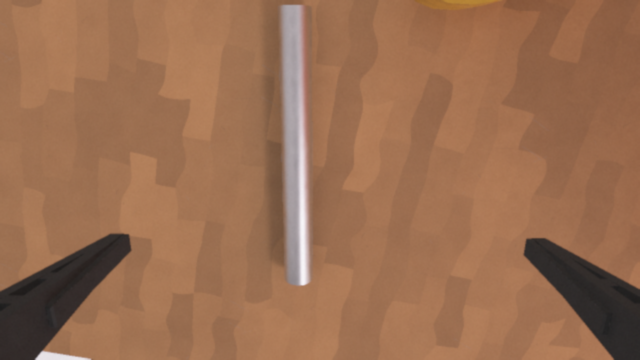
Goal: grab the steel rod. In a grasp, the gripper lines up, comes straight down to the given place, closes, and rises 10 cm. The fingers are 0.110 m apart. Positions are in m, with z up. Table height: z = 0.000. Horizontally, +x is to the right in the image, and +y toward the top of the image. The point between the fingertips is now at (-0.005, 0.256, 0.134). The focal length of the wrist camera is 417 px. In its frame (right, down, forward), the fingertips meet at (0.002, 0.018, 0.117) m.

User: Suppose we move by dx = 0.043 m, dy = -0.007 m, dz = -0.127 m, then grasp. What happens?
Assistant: A finger hits the steel rod on the way in.

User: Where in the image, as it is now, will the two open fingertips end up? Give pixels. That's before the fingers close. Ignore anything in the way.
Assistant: (305, 154) and (498, 156)

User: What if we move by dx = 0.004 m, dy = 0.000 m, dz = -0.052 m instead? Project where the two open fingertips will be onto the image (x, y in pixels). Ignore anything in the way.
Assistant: (198, 184) and (474, 186)

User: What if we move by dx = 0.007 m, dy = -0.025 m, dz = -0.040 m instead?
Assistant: (202, 255) and (485, 258)

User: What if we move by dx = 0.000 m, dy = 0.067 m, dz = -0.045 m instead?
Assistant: (164, 0) and (493, 0)
